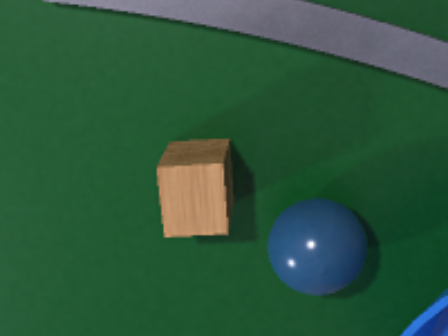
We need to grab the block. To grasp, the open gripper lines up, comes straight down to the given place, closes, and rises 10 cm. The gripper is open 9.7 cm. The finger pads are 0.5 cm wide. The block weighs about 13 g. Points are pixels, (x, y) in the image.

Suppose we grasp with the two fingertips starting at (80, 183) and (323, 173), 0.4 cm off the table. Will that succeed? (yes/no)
yes
